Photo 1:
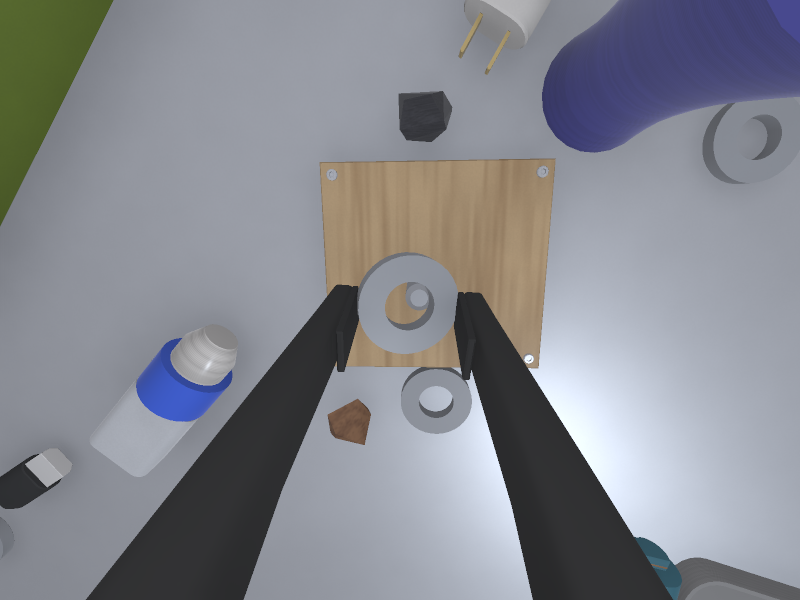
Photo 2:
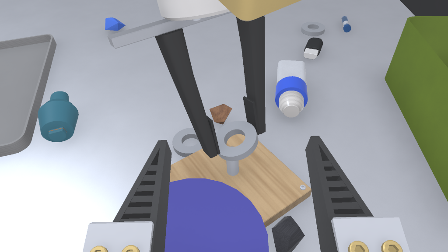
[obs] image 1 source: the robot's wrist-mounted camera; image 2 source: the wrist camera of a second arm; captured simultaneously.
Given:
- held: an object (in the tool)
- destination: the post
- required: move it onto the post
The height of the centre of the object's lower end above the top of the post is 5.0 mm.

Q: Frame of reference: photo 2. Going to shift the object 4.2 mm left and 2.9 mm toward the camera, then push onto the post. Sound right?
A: No. Tilt the object's tail end 15 deg right and 5 deg away from the camera, pivoting on its leading end. Then make that move, and guide it straight on.
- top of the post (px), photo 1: [419, 298]
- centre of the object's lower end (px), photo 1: [405, 301]
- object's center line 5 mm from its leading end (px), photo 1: [408, 305]
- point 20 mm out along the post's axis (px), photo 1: [419, 311]
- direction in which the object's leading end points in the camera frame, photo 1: [-0.22, -0.29, 0.93]
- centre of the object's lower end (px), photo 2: [236, 142]
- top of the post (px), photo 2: [231, 149]
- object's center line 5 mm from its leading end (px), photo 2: [235, 139]
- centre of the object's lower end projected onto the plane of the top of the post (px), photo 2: [236, 146]
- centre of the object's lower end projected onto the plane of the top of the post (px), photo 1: [406, 298]
